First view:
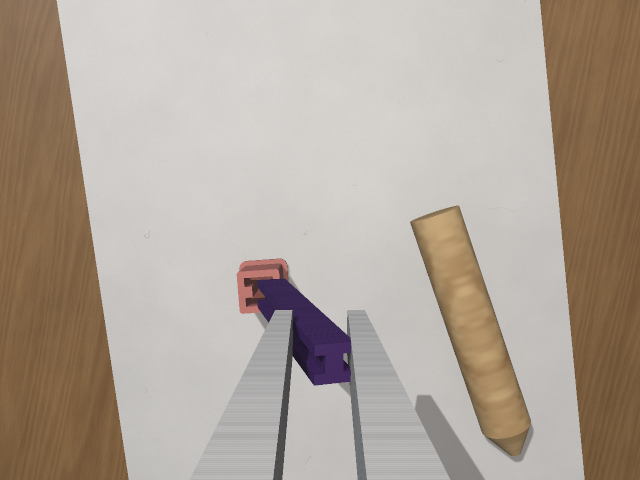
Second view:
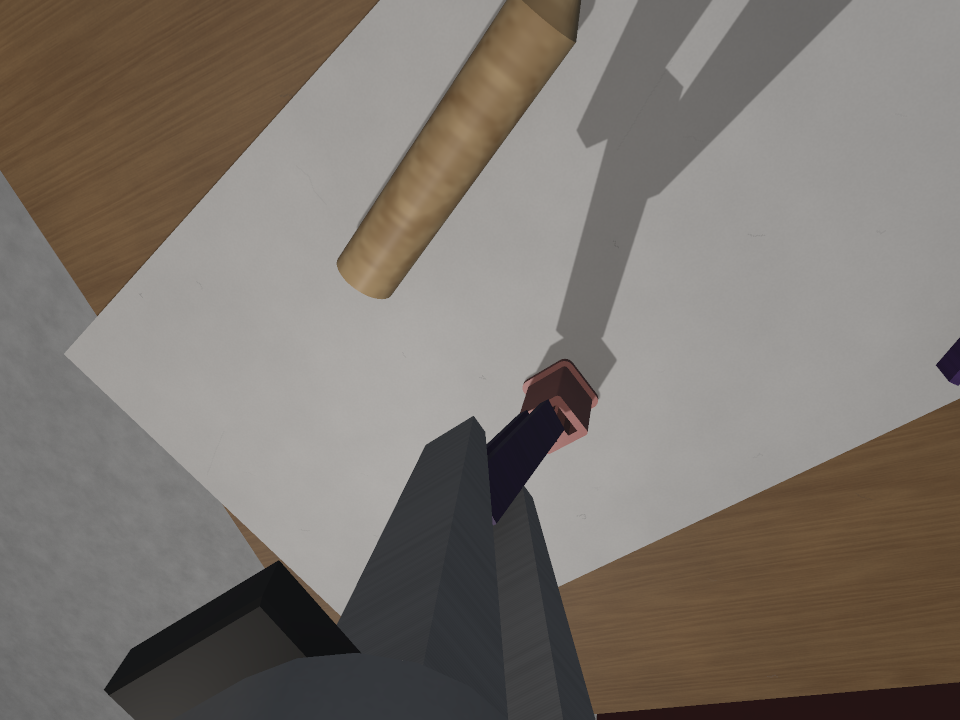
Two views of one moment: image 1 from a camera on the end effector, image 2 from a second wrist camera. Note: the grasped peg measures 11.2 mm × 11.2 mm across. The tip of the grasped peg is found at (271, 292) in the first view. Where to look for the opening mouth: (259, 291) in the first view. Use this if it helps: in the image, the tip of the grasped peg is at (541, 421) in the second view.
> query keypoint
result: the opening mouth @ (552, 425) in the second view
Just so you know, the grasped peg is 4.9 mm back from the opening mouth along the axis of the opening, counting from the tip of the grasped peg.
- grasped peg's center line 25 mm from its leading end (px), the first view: (285, 309)
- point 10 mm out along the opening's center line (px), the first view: (256, 295)
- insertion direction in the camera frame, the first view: [0.00, -0.07, 1.00]
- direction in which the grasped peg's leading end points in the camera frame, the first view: [-0.29, -0.15, 0.94]
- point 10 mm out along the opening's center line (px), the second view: (548, 442)
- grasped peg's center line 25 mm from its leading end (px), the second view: (523, 442)
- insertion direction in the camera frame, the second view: [0.21, -0.45, 0.87]
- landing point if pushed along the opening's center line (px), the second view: (543, 413)
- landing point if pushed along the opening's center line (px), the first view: (272, 290)

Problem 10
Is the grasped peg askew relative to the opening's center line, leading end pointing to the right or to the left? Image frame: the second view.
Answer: right

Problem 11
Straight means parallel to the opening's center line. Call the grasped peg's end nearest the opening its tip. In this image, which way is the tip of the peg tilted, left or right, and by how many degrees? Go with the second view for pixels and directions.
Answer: Right, 8 degrees

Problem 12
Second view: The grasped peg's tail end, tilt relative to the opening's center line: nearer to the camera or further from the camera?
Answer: nearer

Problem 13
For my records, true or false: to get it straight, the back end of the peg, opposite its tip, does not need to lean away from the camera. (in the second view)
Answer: False

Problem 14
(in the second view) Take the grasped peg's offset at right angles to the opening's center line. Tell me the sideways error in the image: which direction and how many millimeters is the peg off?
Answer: Left, 4 mm

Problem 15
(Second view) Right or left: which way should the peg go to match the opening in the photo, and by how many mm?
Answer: Right, 4 mm

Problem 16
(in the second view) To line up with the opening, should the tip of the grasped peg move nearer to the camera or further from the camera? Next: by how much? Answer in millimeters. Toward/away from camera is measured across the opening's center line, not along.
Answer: further, 4 mm

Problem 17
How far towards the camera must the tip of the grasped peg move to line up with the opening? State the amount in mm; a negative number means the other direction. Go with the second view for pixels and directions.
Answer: -4

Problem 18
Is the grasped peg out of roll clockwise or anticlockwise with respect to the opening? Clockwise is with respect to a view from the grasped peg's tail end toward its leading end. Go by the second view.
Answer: clockwise

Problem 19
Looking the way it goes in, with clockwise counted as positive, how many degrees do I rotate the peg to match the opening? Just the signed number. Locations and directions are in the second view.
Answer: -4

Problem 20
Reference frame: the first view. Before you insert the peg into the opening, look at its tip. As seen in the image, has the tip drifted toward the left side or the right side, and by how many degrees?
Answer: The left side, 17 degrees
